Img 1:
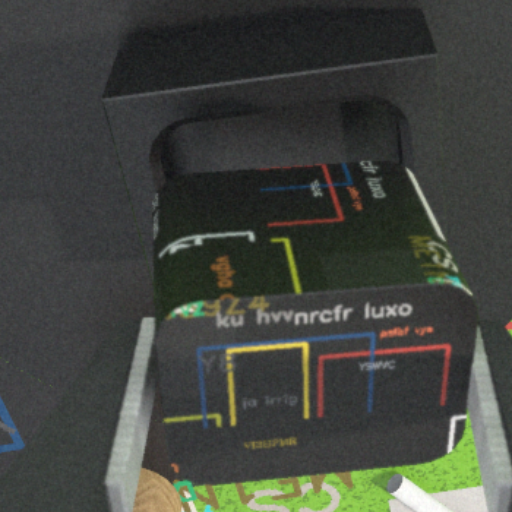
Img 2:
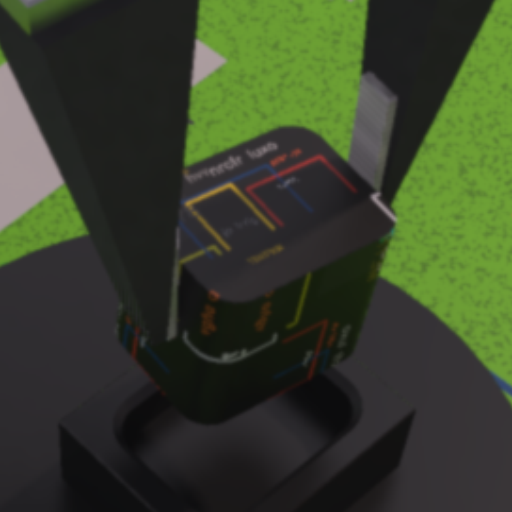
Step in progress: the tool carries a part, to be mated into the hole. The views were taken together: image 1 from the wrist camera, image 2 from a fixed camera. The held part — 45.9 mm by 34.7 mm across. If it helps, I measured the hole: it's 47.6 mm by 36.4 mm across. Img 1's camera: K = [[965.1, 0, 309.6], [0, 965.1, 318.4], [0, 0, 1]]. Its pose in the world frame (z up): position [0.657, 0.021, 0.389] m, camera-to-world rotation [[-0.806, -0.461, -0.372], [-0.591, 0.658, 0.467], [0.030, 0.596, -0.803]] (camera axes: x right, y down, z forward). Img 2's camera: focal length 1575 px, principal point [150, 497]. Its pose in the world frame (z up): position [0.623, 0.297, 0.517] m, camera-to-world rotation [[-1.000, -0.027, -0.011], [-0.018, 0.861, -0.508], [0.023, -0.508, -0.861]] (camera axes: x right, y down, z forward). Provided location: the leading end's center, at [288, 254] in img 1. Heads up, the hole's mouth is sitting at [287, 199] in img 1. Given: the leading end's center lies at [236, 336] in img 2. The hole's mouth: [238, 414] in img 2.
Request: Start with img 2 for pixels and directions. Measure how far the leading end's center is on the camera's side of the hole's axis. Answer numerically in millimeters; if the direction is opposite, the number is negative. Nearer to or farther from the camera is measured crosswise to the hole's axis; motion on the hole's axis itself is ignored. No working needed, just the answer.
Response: -2.5
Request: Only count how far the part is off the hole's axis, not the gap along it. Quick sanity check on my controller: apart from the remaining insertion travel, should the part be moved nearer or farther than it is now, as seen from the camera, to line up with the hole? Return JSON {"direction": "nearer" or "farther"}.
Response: {"direction": "nearer"}
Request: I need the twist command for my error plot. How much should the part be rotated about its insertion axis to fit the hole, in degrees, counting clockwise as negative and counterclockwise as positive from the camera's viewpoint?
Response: 7°
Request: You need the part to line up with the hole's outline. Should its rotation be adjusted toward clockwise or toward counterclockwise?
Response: It should be adjusted toward counterclockwise.
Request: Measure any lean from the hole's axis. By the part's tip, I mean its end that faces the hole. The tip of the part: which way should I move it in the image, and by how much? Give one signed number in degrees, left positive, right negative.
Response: -4°
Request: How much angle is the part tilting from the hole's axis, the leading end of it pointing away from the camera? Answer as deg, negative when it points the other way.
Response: -5
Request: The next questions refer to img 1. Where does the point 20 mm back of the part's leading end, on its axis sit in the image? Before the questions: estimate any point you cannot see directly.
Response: [303, 319]
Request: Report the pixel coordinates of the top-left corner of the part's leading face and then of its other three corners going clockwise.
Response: [148, 175], [420, 157], [408, 322], [166, 343]
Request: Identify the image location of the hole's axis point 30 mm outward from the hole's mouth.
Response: [289, 283]
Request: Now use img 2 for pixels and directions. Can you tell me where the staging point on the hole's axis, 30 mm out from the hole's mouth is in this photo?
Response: [248, 335]
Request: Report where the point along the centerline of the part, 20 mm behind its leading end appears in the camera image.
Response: [251, 272]
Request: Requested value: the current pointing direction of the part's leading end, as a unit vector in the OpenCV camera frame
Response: [-0.11, 0.57, 0.82]
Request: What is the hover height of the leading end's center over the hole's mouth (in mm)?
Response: 26.1
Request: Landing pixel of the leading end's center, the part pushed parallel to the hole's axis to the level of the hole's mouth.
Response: [228, 404]
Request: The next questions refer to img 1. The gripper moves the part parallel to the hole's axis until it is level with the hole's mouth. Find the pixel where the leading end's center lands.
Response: [286, 183]
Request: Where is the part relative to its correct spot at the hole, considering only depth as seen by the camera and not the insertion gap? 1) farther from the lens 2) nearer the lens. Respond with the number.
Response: 2
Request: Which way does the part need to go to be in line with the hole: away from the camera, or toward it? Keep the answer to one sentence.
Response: It needs to go away from the camera.
